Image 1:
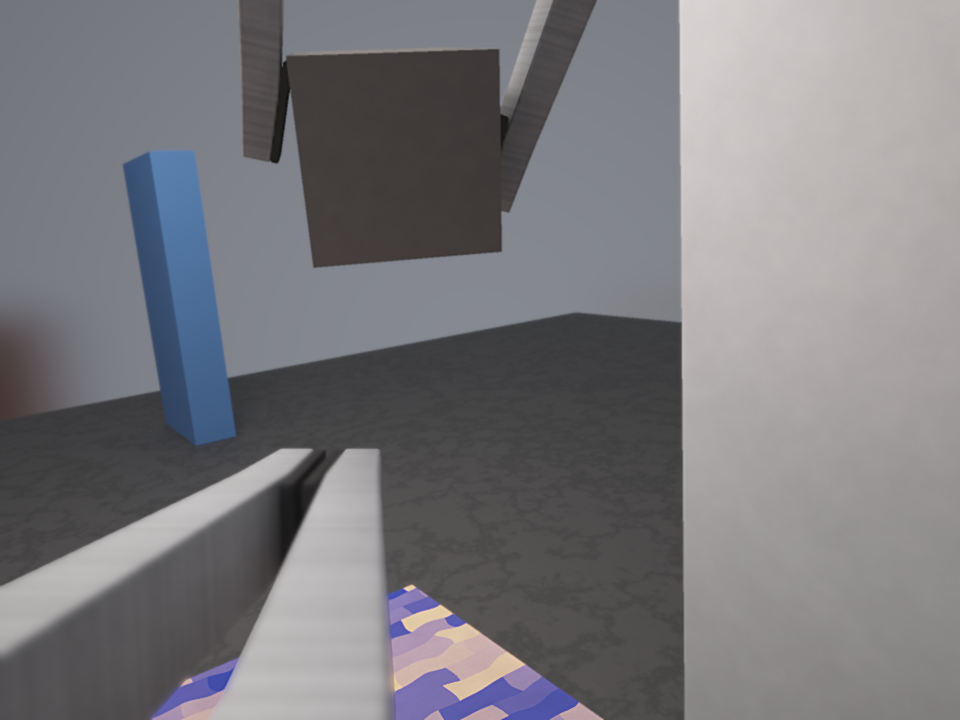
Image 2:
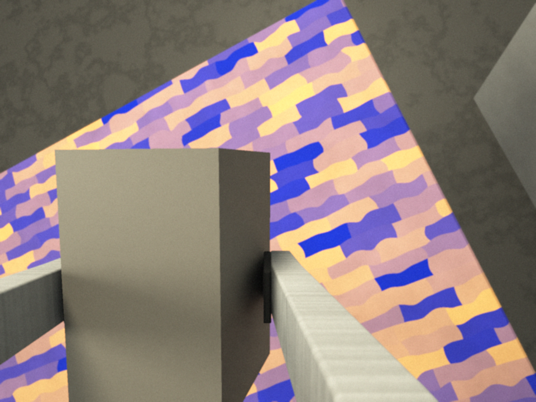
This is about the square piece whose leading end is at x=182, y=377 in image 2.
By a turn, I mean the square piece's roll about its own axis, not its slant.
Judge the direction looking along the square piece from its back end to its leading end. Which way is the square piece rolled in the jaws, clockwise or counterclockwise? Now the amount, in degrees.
16° clockwise
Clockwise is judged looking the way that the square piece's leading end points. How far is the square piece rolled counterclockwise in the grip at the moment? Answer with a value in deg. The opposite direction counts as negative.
-16
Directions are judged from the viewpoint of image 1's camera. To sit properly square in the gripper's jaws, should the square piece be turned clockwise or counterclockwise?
Clockwise
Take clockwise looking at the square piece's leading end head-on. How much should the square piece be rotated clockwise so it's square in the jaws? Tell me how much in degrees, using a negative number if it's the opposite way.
16
